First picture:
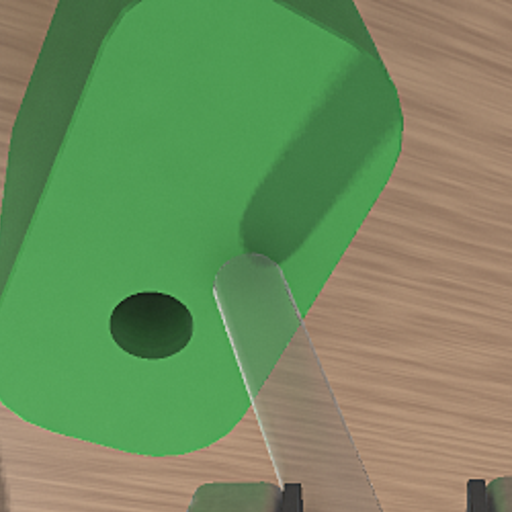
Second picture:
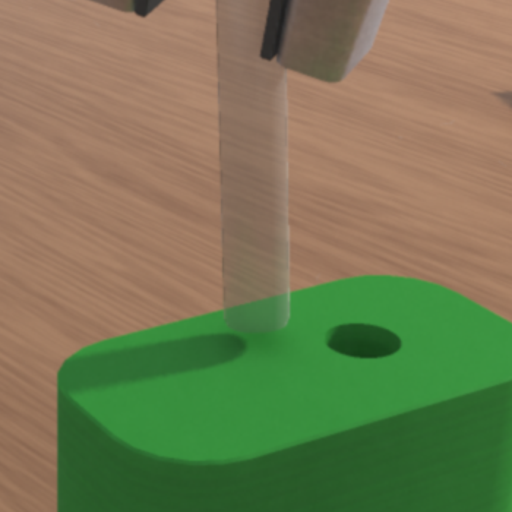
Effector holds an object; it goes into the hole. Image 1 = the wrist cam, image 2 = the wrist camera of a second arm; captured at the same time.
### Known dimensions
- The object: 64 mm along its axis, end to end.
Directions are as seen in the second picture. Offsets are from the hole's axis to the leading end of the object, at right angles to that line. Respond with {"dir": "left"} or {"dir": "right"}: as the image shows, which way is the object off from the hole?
{"dir": "left"}
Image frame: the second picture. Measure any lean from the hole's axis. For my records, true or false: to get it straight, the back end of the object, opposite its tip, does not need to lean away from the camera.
True
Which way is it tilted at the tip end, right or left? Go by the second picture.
right
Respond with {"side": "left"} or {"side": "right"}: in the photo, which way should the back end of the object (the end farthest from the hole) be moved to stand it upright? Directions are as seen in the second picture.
{"side": "right"}
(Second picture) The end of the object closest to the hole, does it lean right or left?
It leans right.
